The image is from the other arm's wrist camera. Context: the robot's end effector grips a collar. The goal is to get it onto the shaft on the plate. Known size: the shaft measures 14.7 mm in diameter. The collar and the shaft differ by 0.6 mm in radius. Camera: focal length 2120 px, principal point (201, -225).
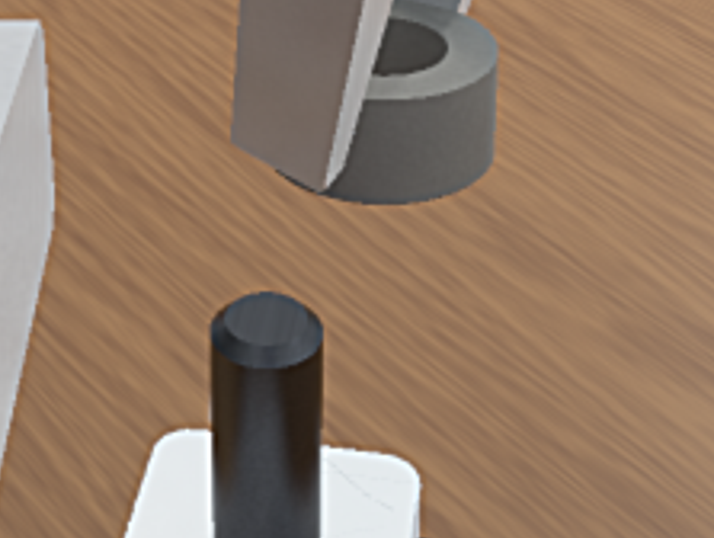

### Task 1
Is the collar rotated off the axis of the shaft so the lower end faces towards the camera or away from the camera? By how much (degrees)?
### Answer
Towards, 6°
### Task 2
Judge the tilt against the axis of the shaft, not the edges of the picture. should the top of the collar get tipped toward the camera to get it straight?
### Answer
yes
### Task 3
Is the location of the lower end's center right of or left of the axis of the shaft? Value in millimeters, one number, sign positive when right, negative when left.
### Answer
13.5
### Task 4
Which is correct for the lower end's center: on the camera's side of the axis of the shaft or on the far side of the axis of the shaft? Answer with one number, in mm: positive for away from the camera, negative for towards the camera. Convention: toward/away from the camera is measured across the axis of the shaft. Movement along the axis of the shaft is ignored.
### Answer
-8.3
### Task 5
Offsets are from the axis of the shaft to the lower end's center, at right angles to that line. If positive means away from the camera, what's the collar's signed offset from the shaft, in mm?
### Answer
-8.3 mm
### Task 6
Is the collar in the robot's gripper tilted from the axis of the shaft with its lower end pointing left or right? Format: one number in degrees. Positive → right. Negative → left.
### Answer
0
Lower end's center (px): (378, 147)
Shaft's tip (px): (266, 318)
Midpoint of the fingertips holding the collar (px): (351, 83)
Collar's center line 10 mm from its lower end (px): (379, 71)
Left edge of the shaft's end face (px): (224, 317)
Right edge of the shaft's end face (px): (308, 319)
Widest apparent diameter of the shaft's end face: 83 px
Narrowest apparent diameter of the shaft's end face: 53 px
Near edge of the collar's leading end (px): (380, 206)
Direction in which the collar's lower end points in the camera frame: [0.01, 0.95, 0.31]
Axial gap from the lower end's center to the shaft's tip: 31.9 mm
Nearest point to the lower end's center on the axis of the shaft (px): (265, 107)
